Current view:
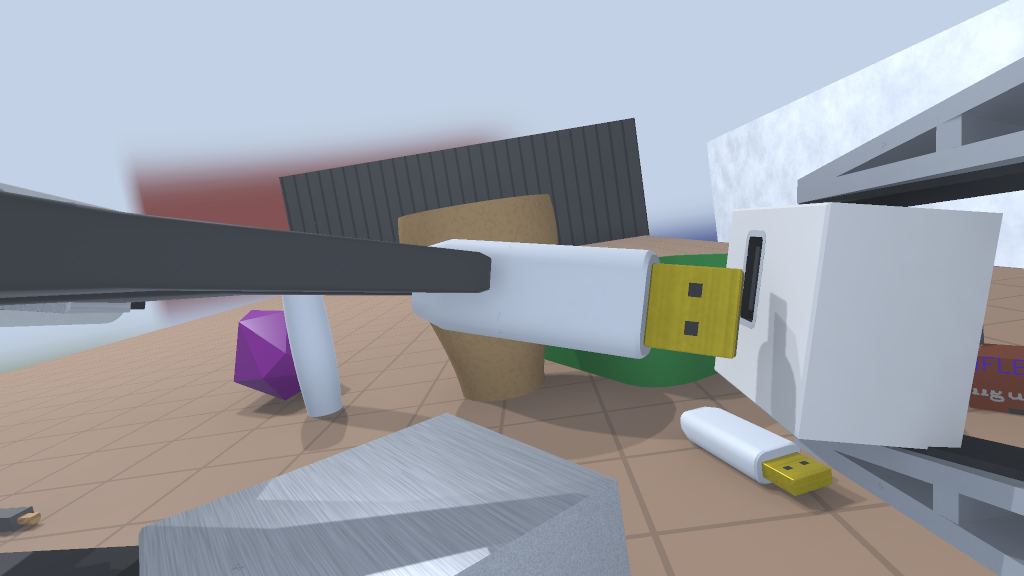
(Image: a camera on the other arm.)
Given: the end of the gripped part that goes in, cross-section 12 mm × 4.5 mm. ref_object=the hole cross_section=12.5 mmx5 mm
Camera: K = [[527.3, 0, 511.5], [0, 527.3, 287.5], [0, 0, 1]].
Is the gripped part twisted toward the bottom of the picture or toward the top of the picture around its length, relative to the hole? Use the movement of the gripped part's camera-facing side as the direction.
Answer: Up
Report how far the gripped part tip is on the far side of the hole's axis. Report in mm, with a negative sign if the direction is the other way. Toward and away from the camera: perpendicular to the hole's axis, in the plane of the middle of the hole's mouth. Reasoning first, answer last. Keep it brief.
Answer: Tip at (739, 314), hole at (751, 278)
Gap along the axis ≈ 4.2 mm
Pushed straight in, it lands at (770, 316)
Its miss has a component of 22.2 px nearer to the camera
Scale that way ≈ 3.04 px/mm
Offset = 22.2 / 3.04 = 7.3 mm
=> -7.3
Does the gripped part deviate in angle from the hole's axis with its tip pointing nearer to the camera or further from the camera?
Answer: Nearer
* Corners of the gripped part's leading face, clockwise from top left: (742, 268), (744, 272), (736, 357), (733, 359)
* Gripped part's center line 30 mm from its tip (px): (538, 293)
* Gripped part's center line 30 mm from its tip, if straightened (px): (519, 298)
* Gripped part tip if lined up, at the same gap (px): (723, 276)
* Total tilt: 25°
